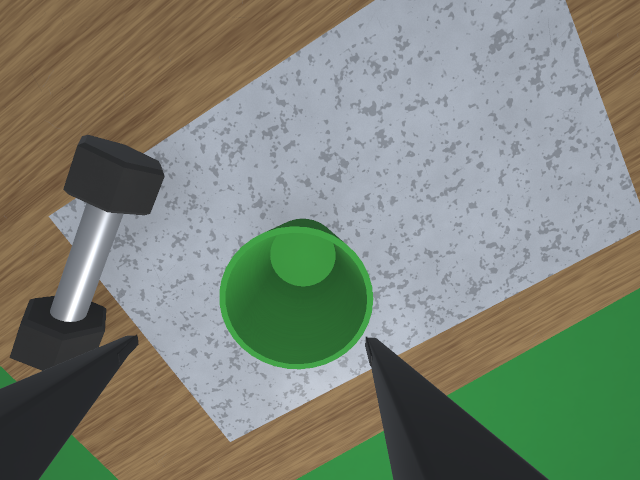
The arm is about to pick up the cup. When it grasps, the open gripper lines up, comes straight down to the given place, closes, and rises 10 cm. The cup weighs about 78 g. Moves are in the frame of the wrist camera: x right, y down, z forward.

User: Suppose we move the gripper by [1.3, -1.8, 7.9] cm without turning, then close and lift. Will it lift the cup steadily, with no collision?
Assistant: Yes
